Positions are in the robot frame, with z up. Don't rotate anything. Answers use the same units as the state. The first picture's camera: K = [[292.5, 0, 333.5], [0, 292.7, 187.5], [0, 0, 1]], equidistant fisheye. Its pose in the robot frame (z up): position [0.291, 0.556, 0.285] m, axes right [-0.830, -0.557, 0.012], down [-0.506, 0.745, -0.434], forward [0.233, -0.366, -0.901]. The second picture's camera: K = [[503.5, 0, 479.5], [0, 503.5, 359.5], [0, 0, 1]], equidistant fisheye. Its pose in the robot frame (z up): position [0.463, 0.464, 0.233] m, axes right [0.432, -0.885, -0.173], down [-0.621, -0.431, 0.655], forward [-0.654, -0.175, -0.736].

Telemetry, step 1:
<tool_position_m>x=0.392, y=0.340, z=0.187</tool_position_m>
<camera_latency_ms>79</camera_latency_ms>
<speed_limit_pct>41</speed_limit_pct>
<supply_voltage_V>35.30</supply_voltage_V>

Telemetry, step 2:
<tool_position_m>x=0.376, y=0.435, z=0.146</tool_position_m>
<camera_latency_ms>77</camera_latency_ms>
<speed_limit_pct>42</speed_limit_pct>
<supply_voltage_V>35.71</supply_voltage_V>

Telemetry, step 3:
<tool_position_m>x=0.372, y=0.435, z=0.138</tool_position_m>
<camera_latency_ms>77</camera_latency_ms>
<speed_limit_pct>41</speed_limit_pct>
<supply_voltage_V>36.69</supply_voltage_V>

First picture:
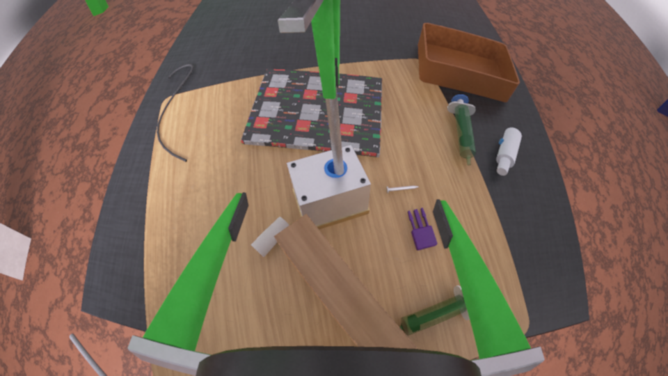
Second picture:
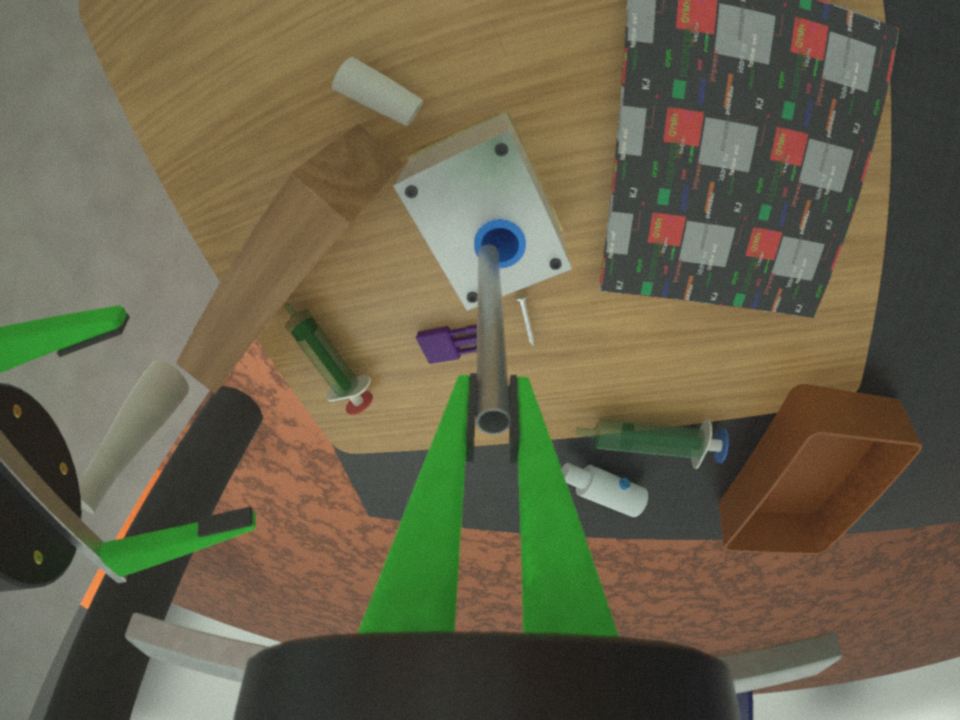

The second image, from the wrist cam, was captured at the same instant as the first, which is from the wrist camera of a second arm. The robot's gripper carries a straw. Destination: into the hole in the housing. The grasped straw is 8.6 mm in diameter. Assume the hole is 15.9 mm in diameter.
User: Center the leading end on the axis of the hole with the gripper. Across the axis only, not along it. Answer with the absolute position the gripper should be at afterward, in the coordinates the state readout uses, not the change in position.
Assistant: x=0.378, y=0.433, z=0.137
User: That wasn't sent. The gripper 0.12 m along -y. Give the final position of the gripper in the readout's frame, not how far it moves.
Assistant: x=0.372, y=0.315, z=0.138
